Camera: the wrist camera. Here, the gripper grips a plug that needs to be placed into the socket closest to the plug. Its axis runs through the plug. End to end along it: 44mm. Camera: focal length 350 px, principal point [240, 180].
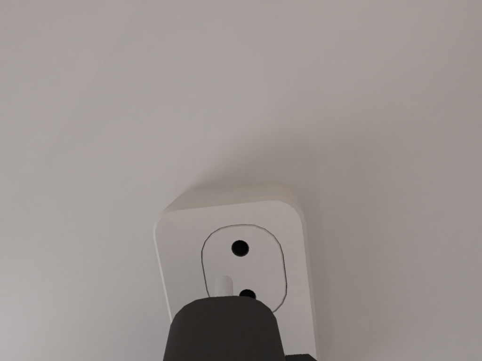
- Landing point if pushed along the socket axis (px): [240, 255]
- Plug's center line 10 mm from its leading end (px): [225, 342]
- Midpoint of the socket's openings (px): [243, 273]
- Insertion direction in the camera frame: [0.11, -0.22, 0.97]
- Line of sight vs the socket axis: 28°
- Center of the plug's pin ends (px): [225, 314]
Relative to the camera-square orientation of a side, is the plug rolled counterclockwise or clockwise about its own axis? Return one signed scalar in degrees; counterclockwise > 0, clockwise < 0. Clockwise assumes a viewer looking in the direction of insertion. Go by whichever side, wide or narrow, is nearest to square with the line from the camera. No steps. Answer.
+2
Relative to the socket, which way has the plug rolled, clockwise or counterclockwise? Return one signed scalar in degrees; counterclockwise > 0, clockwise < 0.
-6
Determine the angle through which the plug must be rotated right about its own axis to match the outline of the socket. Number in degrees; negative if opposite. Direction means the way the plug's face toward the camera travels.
-6
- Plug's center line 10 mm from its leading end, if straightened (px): [218, 340]
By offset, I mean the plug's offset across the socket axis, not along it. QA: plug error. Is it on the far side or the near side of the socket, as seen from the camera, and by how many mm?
Near side, 6 mm
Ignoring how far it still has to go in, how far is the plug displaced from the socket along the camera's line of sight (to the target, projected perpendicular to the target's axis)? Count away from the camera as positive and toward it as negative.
-6 mm
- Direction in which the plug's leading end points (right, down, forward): [-0.05, -0.27, 0.96]
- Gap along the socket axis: 35 mm
